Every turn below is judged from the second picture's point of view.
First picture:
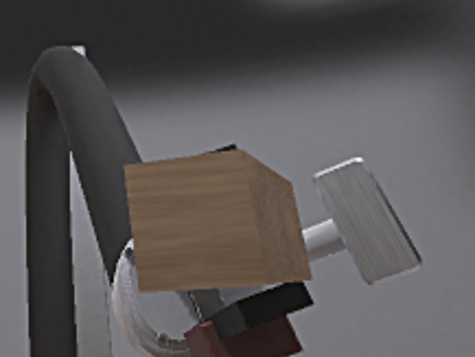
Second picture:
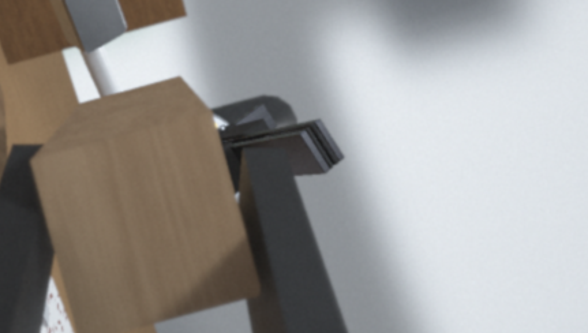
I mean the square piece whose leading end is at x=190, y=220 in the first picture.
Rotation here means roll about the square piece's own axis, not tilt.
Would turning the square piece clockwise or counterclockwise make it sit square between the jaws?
clockwise

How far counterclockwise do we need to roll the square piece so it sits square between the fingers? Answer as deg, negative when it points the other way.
-16.1
